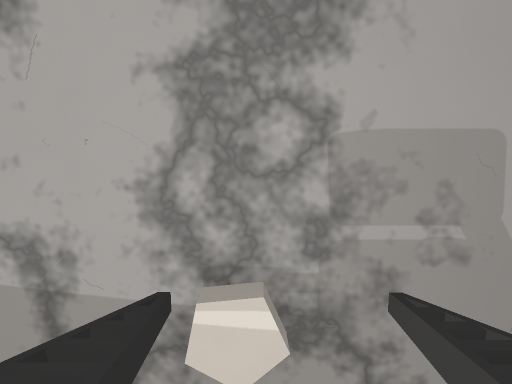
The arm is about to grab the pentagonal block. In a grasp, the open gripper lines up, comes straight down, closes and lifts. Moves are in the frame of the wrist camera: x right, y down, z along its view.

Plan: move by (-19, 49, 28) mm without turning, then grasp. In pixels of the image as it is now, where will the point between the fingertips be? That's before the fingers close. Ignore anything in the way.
(234, 373)

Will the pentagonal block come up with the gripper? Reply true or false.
false

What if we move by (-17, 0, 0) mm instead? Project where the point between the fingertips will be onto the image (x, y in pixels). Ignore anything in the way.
(232, 301)

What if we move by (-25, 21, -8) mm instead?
(204, 381)

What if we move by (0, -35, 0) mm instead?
(279, 204)
